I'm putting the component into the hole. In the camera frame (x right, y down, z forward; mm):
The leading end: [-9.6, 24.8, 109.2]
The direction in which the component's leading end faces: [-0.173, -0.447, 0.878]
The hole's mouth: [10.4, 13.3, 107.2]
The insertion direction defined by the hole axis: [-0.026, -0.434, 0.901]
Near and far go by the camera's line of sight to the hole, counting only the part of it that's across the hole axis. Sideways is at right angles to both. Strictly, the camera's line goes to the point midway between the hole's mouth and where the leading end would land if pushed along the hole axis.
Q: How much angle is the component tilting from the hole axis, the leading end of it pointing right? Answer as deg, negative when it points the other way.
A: -8
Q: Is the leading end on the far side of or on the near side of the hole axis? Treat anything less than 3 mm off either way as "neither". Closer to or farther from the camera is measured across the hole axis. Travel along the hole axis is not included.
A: far side
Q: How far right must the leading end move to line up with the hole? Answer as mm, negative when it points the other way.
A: 20.5
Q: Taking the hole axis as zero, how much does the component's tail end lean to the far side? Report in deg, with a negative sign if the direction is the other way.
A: 2
